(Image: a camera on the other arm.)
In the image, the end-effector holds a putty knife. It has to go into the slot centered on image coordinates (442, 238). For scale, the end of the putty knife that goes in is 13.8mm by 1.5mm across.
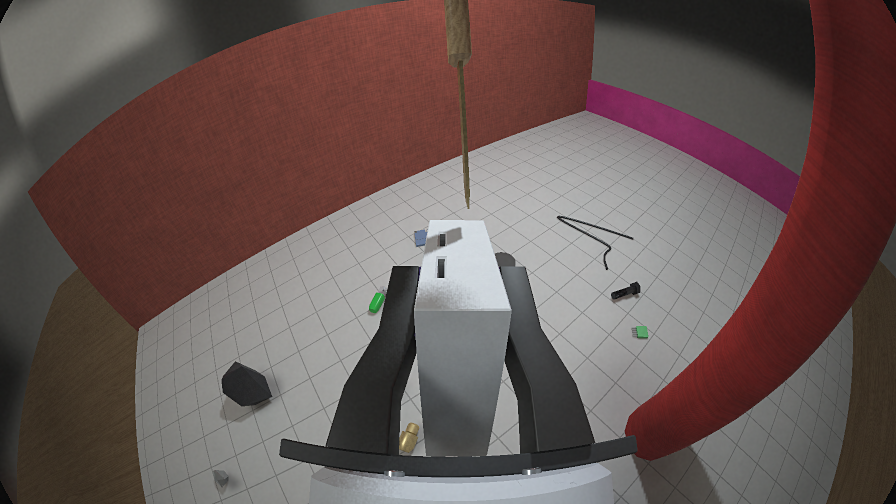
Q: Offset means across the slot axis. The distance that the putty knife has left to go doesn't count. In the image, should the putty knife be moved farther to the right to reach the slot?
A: No

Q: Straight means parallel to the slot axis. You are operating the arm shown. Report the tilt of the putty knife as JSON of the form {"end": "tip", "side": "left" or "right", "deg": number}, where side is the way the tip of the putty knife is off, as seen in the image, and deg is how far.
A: {"end": "tip", "side": "right", "deg": 4}

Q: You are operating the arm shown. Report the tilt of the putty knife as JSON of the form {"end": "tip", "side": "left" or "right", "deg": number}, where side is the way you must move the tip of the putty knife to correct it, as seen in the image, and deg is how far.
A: {"end": "tip", "side": "left", "deg": 4}

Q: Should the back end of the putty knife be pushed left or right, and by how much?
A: Right, 4°

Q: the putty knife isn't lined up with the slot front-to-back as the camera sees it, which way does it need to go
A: forward, toward the camera

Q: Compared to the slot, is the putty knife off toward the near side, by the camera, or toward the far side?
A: Toward the far side, 11 mm.

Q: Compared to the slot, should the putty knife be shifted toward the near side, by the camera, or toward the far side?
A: Toward the near side, 11 mm.
